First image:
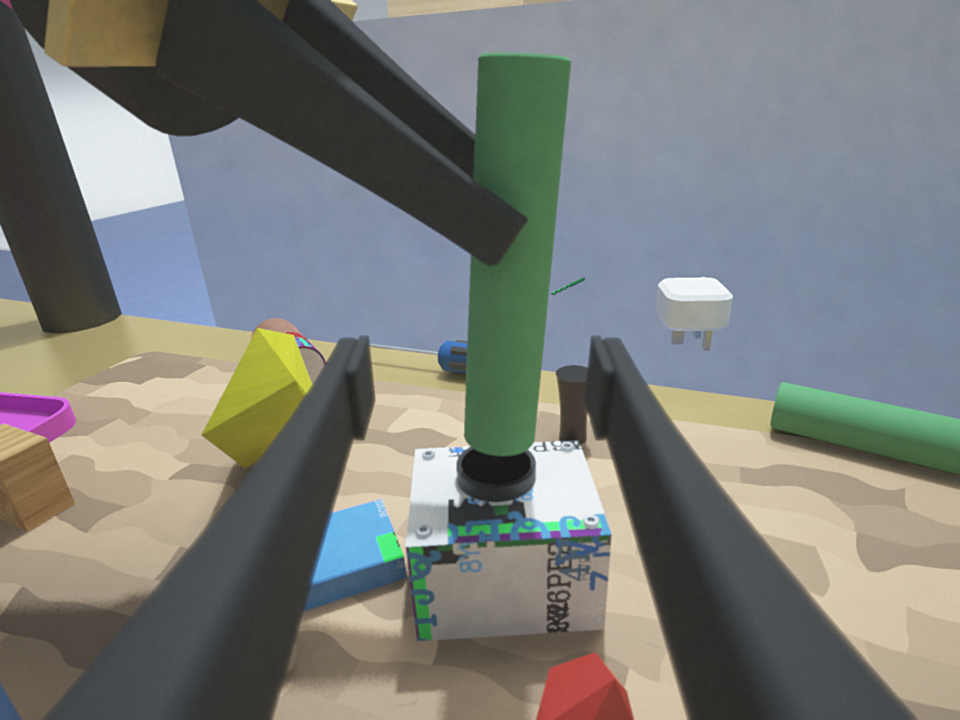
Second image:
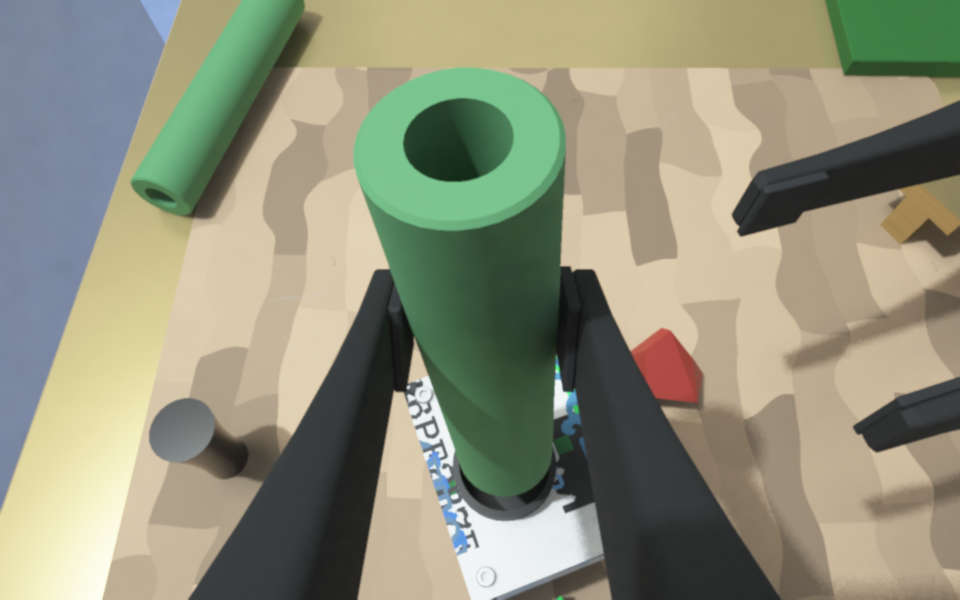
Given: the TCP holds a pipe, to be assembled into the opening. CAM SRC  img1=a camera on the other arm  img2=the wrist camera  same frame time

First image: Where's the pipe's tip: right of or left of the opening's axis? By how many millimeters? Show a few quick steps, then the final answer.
Tip at (499, 435), opening at (496, 462)
Gap along the axis ≈ 11.7 mm
Pushed straight in, it lands at (500, 463)
Its miss has a component of 4.0 px right
Scale that way ≈ 2.76 px/mm
Offset = 4.0 / 2.76 = 1.4 mm
So: Right, 1.4 mm
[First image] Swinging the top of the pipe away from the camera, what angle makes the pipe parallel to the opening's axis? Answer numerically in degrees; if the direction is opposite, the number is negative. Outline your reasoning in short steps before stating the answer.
Tip at (499, 435)
50 mm back along its center line: (508, 300)
If it were straight, that would be at (495, 301)
The difference has a component of 1.4 px farther from the camera
At about 1.06 px/mm, that's 1.4 / 1.06 = 1.3 mm
Its top leans asin(1.3 / 50) = 1° that way, so its tip points closer to the camera
So: -1
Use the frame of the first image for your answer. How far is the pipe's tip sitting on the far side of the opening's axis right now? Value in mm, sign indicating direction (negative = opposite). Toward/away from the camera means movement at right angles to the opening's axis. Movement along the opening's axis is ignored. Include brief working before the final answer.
The first image: tip at (499, 435), opening at (496, 462)
The second image: tip at (504, 448), opening at (504, 463)
Let g be the gap along the axis, d the offset away from the first image's camera, and s the offset to the right in the first image
s ≈ 1.4 mm
In the first image it looks 9.2 mm out along the axis: 0.81 g + 0.58 d = 9.2
In the second image it looks 0.0 mm across the axis (right is positive): -0.94 d - 0.33 s = 0.0
Solving: g = 11.7 mm, d = -0.5 mm
So: -0.5
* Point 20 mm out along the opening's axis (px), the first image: (494, 415)
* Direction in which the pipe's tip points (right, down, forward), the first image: [-0.04, 0.91, 0.40]
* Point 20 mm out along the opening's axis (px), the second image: (504, 447)
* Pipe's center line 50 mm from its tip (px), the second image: (493, 373)
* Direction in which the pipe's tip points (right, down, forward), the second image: [0.07, 0.50, 0.86]
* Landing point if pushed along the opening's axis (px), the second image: (504, 458)
